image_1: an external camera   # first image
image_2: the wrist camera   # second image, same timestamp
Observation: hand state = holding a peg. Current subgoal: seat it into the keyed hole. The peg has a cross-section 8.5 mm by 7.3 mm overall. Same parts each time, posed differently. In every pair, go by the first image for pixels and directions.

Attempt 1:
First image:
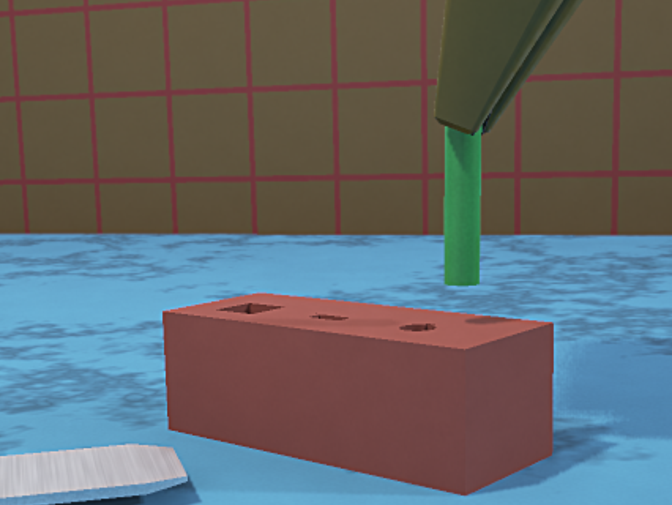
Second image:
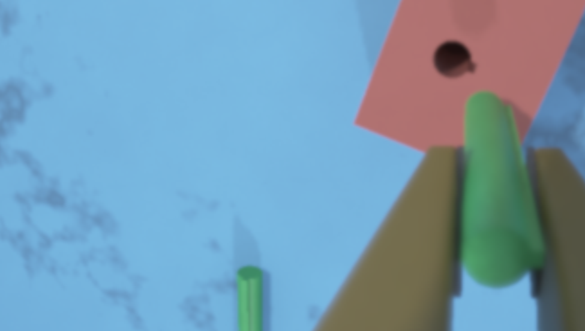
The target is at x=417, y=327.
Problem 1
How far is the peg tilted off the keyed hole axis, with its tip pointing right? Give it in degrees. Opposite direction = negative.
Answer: -1
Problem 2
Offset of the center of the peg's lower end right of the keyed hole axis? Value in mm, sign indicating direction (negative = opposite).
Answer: 9

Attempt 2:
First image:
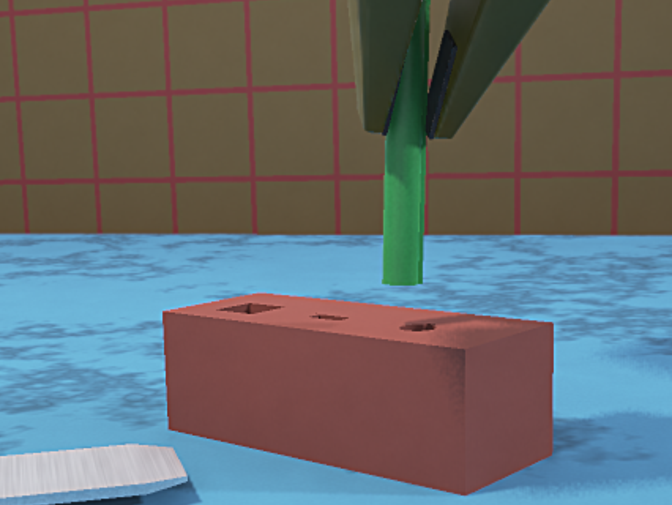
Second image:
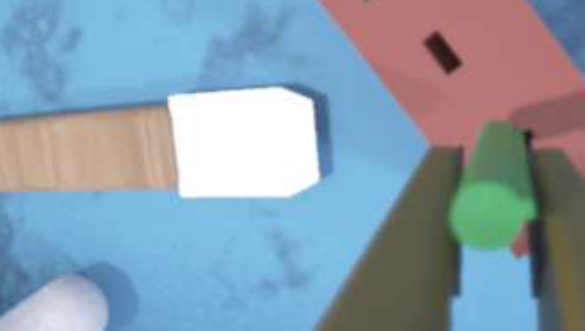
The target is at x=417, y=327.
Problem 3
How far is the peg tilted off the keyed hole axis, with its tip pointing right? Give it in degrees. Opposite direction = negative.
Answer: -2
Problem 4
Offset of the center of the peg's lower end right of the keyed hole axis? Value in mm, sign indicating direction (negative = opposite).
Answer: -4

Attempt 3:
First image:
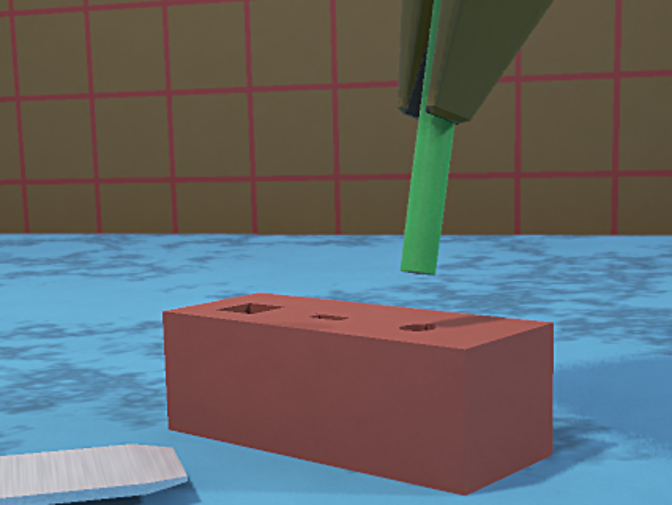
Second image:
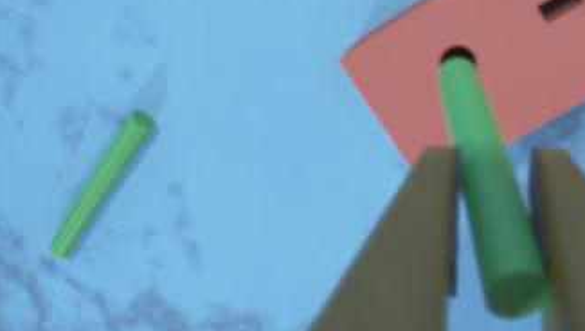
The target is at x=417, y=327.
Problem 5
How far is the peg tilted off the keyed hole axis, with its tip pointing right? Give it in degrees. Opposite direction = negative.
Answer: -8
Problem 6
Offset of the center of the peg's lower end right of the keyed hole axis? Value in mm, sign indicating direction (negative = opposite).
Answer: 0

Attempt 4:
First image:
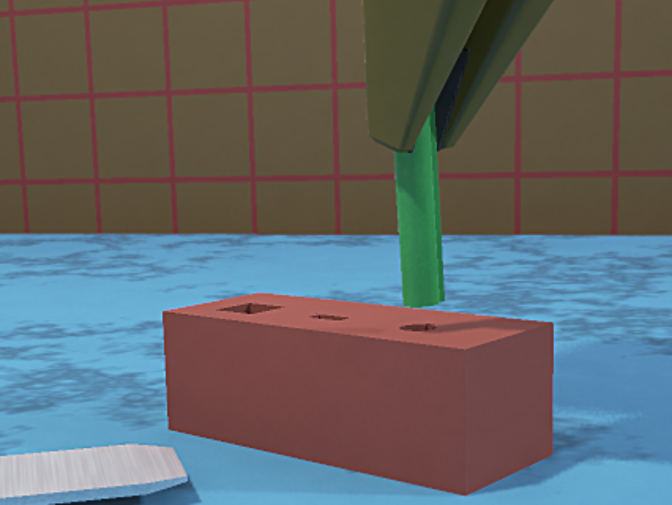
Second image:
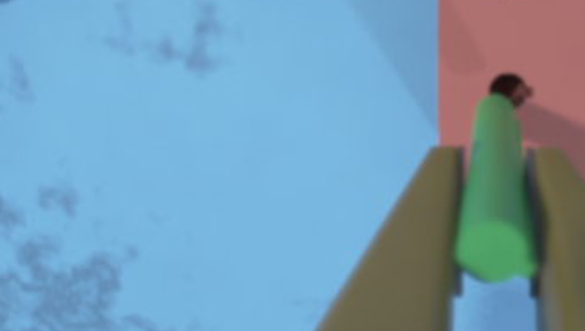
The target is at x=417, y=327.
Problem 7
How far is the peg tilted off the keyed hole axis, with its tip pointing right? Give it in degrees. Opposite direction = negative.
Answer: 3
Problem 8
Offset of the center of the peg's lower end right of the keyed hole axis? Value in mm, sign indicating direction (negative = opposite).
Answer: 1
